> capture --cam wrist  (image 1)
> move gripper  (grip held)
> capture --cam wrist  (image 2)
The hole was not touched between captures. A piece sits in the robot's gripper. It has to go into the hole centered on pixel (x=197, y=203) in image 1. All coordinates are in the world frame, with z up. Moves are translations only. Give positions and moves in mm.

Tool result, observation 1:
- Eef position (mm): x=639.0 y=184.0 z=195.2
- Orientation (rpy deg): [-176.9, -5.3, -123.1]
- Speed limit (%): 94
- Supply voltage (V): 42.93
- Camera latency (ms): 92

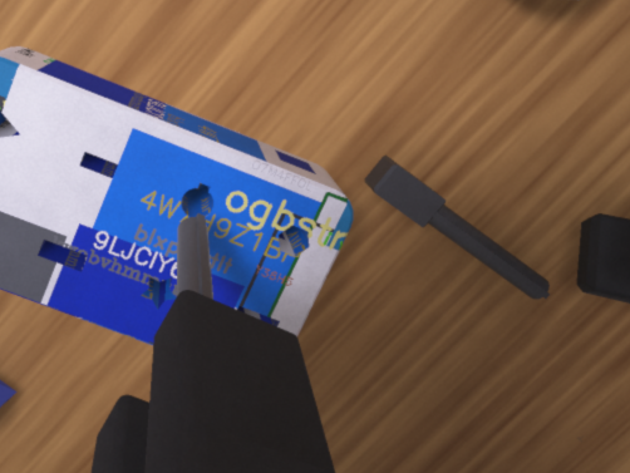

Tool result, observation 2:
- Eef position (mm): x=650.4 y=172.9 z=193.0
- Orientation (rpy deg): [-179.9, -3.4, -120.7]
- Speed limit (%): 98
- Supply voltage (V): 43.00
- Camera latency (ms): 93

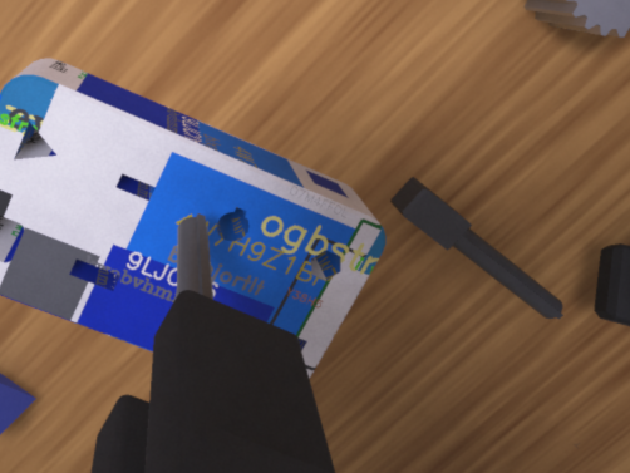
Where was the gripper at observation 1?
x=639.0 y=184.0 z=195.2
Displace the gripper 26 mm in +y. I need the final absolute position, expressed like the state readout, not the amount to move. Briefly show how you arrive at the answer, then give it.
Now at x=650.4 y=172.9 z=193.0
Move by x=0.0 y=26.0 z=0.0
x: 650.4 + 0.0 = 650.4
y: 172.9 + 26.0 = 198.9
z: 193.0 + 0.0 = 193.0
So: x=650.4 y=198.9 z=193.0
